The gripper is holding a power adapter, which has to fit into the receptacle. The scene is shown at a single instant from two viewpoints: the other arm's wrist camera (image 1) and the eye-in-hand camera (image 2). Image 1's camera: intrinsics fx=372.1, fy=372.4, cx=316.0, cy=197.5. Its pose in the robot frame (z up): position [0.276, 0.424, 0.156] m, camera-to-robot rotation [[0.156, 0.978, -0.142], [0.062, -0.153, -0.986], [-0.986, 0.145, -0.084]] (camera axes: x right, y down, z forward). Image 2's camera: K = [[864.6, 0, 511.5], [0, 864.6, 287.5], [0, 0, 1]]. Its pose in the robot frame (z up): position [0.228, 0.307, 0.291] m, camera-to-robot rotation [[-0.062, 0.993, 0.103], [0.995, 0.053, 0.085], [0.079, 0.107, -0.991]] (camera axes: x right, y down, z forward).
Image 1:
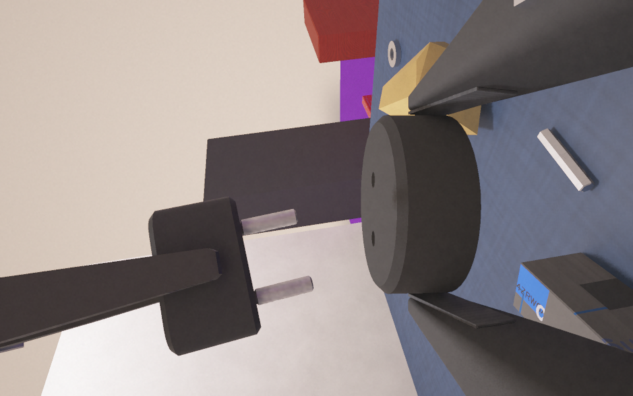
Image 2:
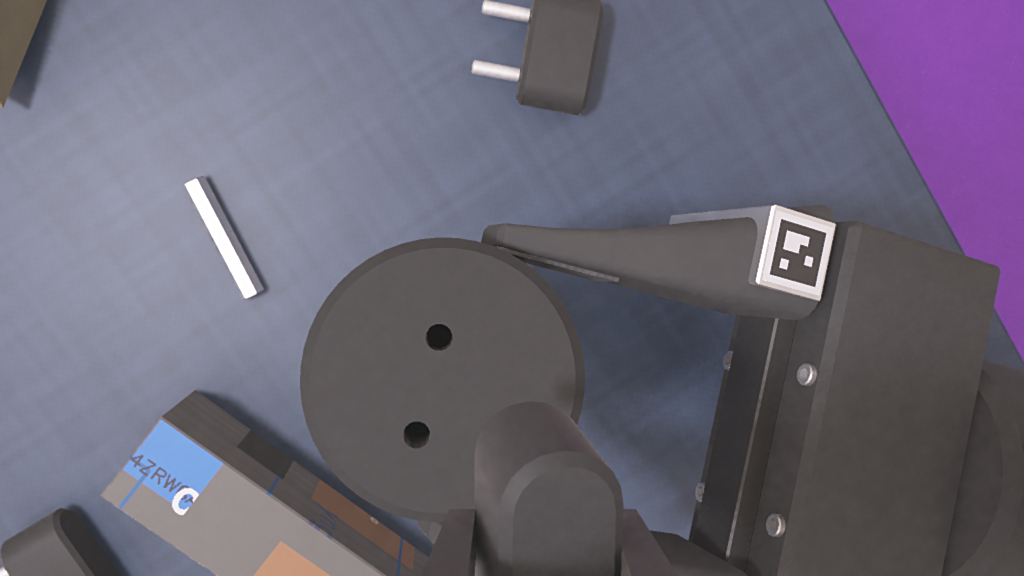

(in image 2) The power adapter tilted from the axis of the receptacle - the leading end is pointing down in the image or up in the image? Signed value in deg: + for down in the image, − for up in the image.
-13
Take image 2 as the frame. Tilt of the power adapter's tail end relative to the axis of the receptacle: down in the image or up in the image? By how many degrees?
13° down
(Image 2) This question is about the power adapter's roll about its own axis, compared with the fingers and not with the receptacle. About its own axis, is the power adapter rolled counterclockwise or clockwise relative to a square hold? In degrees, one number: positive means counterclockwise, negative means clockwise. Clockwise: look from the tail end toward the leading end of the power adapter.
0
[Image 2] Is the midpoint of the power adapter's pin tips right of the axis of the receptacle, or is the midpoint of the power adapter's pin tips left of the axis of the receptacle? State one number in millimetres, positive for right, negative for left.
+13.3
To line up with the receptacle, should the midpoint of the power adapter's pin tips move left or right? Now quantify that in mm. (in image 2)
13.3 mm left
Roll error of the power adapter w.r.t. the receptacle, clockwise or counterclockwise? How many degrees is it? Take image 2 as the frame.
14° counterclockwise
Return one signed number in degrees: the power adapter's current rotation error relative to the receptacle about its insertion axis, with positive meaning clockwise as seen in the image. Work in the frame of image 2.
-14
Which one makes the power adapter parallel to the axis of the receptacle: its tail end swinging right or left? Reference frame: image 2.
Left
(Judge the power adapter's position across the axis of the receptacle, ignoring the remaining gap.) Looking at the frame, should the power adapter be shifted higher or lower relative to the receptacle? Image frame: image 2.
Higher
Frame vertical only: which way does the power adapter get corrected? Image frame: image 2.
Toward the top
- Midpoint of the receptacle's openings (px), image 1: [373, 209]
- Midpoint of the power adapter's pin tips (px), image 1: [303, 248]
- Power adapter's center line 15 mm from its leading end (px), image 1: [250, 261]
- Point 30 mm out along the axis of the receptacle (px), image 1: [280, 210]
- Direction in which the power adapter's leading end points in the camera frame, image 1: [0.96, -0.20, 0.21]
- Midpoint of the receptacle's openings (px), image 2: [427, 385]
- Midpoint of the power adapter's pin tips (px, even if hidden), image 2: [506, 477]
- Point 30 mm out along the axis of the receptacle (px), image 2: [424, 400]
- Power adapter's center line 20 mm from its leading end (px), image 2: [532, 532]
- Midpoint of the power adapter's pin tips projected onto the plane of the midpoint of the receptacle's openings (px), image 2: [497, 455]
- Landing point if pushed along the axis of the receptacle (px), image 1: [385, 247]
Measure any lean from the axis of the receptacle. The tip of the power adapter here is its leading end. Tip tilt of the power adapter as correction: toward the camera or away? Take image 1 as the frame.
As correction, the tip should be tilted 8° toward the camera.
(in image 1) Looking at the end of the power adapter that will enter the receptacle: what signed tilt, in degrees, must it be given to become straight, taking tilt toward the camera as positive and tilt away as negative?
8°
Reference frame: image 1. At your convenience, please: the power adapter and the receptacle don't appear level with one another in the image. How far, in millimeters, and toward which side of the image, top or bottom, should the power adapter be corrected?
Toward the top, 11.6 mm
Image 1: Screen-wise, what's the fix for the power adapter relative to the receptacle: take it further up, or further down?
Take it further up on the screen.
